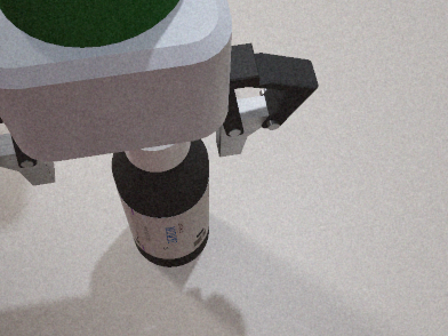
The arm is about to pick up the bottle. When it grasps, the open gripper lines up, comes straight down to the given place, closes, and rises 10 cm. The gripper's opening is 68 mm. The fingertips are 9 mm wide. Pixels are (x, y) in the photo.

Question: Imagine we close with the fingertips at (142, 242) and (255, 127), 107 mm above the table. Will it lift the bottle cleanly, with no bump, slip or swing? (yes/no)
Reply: no
